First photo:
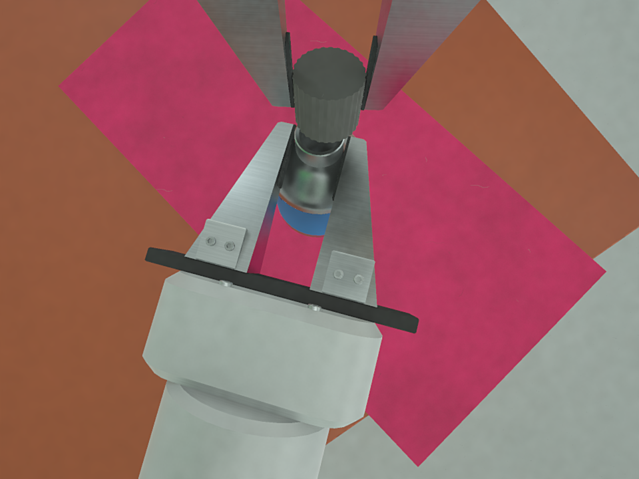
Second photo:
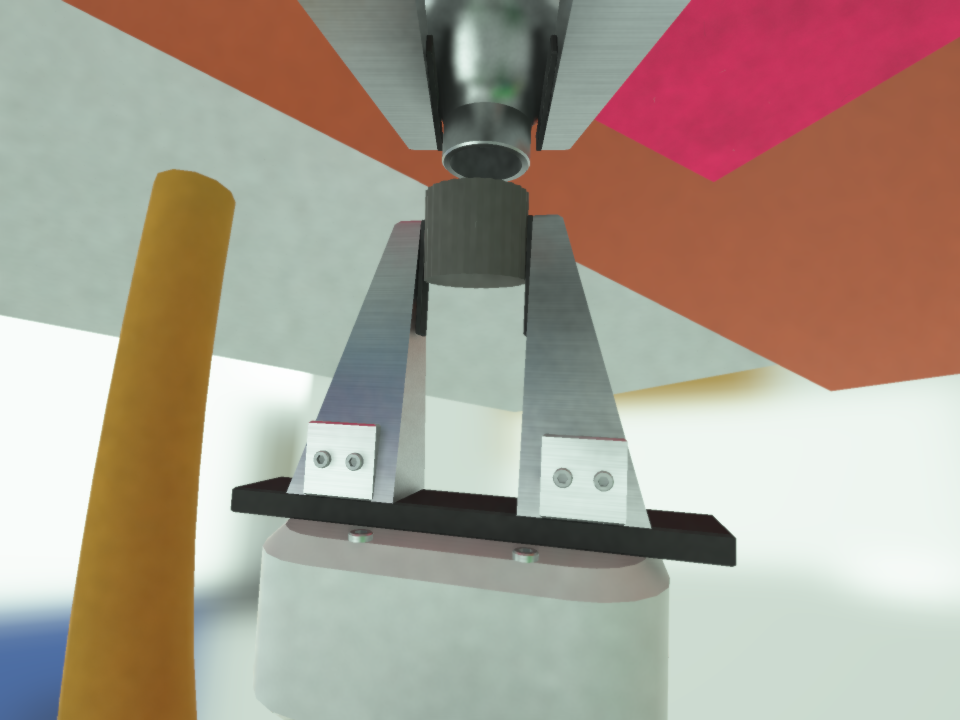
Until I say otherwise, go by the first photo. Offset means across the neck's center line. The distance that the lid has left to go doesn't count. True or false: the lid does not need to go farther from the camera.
True
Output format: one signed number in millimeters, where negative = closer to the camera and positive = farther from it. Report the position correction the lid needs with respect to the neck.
-4
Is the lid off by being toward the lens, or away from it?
Away from the lens, 4 mm.
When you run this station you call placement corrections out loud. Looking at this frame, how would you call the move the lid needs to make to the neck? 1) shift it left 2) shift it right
1
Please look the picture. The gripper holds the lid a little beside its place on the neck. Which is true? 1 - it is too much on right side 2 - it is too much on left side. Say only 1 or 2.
1
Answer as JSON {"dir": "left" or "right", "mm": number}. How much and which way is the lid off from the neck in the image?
{"dir": "right", "mm": 3}
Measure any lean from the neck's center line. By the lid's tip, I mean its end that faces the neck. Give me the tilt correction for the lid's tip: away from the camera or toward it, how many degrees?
Away from the camera, 6°
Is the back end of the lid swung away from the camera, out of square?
Yes
